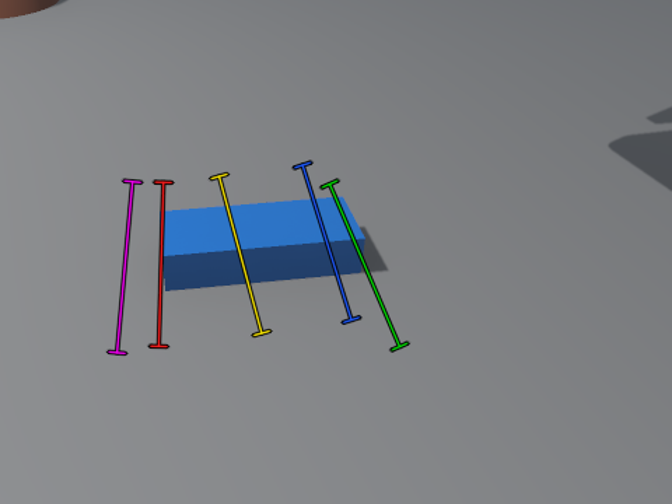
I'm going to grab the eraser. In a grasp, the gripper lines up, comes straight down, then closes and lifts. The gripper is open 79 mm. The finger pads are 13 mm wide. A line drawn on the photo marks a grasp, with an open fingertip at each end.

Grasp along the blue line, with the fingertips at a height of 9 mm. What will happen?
It's held firmly, and lifts cleanly.
